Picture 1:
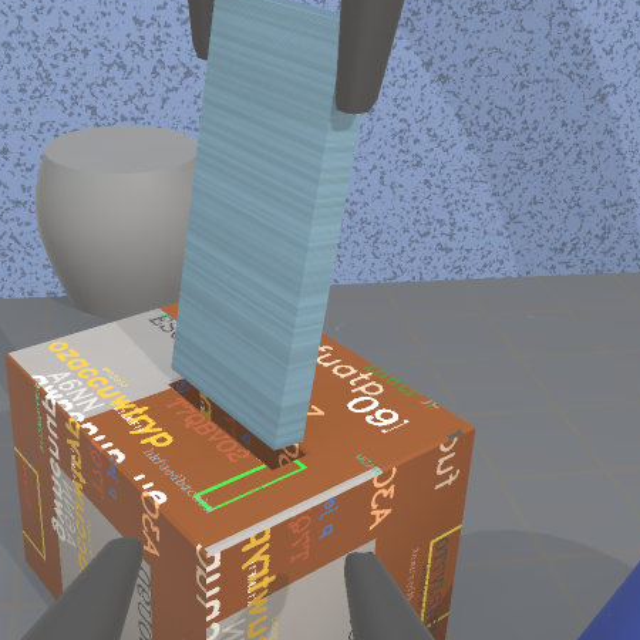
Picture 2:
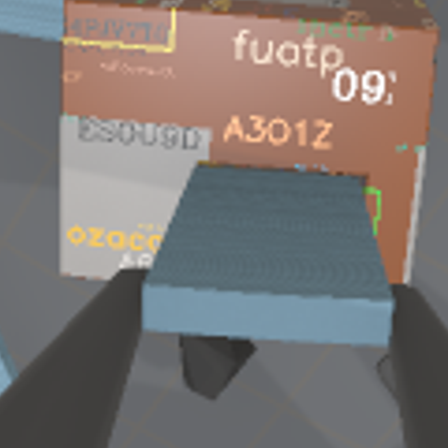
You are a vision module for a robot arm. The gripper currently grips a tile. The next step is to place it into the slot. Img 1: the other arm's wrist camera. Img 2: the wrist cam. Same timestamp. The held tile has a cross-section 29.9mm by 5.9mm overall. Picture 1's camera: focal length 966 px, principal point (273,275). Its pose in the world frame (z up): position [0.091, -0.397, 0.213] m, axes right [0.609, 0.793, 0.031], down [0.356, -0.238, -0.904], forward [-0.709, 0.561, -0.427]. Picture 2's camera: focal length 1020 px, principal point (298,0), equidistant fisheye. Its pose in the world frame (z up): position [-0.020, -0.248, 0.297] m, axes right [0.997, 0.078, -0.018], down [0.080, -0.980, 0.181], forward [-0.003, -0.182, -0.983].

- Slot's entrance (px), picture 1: (233,415)
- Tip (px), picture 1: (233,404)
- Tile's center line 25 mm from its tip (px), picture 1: (253,268)
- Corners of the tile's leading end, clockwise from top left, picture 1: (171,369), (198,363), (302,442), (273,451)
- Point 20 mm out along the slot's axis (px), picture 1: (235,311)
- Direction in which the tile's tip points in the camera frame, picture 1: [-0.14, 0.92, 0.36]
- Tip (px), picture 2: (275,187)
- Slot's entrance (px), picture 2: (280,187)
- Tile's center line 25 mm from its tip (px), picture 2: (272,224)
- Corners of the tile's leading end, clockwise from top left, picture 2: (194,165), (358,176), (355,207), (192,197)
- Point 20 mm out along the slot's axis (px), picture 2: (276,230)
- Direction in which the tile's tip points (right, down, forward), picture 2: [-0.01, -0.05, 1.00]
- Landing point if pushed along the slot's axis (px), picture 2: (275,184)
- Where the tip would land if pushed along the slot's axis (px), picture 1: (233,411)
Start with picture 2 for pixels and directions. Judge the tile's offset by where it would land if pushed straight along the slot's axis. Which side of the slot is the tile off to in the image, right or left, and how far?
Left, 1.0 mm
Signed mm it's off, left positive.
1.0 mm
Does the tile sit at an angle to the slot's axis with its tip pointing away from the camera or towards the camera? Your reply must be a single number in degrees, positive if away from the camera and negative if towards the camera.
8
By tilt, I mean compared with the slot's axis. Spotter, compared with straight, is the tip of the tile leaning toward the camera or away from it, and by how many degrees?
Away from the camera, 8°
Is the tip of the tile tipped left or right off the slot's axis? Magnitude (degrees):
1° left
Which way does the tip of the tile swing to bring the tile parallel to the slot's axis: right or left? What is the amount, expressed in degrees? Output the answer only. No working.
1° right
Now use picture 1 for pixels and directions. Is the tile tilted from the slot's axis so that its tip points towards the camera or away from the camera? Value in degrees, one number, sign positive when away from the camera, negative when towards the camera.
-4
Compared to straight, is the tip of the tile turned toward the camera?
Yes
